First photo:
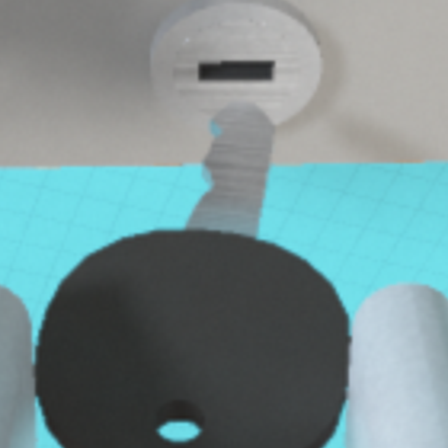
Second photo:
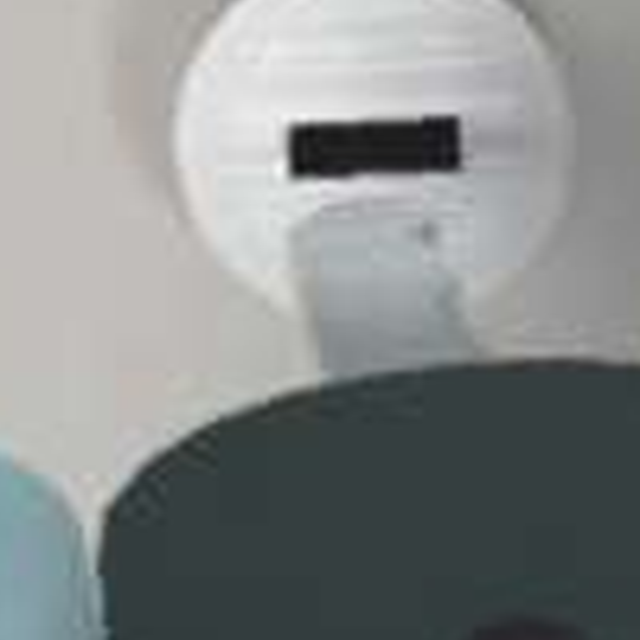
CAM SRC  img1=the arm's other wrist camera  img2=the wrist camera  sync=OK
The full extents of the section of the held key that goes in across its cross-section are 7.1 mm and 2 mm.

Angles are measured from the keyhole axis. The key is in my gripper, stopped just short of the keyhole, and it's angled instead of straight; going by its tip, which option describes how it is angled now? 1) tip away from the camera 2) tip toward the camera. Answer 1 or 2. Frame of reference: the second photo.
1

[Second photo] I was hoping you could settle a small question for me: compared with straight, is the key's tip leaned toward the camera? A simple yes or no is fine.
No

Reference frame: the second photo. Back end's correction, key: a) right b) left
b

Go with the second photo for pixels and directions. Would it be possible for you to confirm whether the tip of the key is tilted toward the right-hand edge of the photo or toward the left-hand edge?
It is tilted toward the left-hand edge.

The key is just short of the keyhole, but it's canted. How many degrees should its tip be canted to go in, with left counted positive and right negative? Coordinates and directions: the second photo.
-10°
